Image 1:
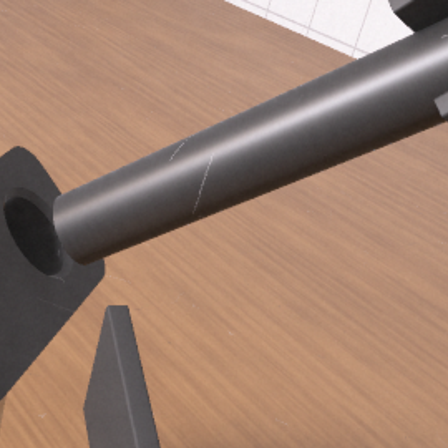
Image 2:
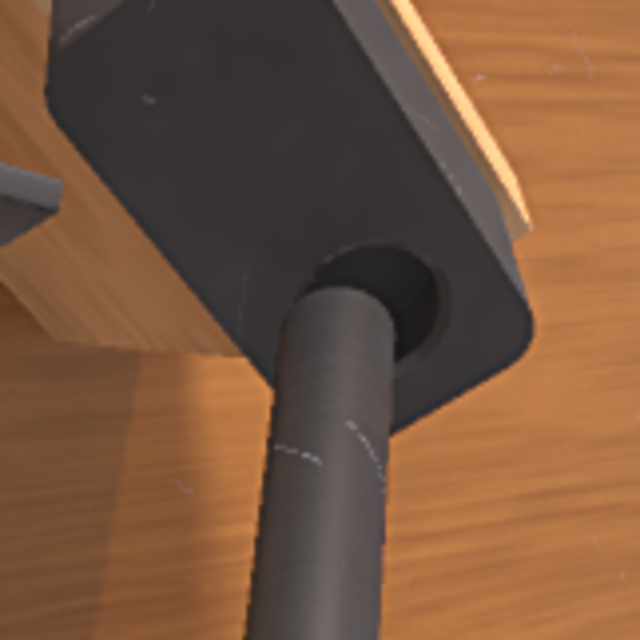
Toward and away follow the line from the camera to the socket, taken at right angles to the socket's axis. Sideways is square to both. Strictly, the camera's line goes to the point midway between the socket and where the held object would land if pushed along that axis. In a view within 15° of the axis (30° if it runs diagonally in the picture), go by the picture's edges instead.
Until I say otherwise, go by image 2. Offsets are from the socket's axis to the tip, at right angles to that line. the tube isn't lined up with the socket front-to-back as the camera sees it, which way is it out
forward, toward the camera
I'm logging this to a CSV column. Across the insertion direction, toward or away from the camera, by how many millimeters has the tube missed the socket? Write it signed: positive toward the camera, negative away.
4
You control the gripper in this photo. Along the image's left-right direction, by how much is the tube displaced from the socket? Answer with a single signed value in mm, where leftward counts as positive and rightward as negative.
+5 mm
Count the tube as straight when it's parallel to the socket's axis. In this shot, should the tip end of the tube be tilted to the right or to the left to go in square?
It should be tilted to the left.
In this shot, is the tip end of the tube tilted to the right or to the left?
It's tilted to the right.
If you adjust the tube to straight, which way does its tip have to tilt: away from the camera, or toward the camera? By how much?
Away from the camera, 2 degrees
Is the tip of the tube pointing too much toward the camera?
Yes
